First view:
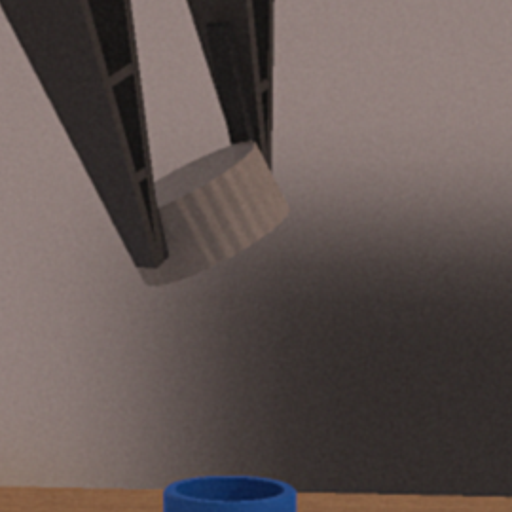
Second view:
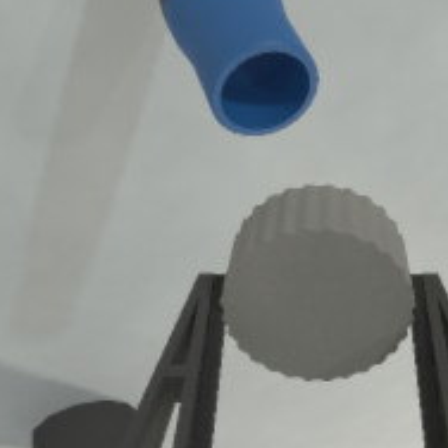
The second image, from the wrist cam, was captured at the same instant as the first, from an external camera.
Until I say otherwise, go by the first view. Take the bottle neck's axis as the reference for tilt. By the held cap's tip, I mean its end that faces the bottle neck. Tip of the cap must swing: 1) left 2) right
1
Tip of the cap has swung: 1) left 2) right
2
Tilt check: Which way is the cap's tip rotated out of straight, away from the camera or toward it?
The tip is rotated 6.8° away from the camera.
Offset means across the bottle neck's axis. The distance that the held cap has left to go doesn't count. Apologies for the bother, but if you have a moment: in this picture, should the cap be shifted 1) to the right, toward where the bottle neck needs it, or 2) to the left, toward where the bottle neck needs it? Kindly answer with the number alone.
1
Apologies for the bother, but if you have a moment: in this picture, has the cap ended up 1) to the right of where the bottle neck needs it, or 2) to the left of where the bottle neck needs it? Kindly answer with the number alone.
2
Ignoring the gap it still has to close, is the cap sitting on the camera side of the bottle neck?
Yes
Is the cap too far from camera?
No
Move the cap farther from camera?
Yes
